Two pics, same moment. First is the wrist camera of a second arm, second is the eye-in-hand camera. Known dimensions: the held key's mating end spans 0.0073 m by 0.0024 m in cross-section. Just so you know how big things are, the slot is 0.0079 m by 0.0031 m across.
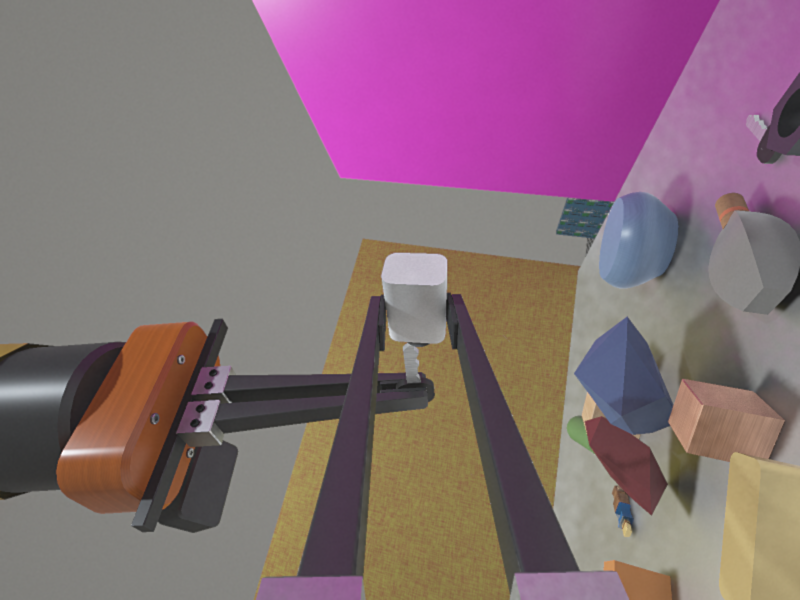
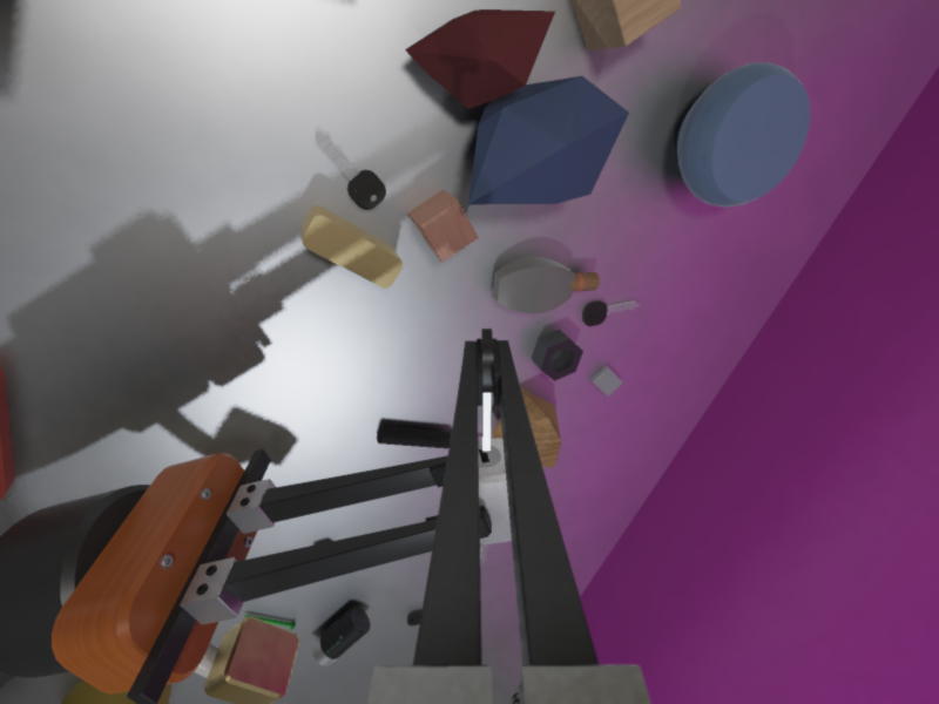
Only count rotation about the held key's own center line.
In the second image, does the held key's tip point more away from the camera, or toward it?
Away
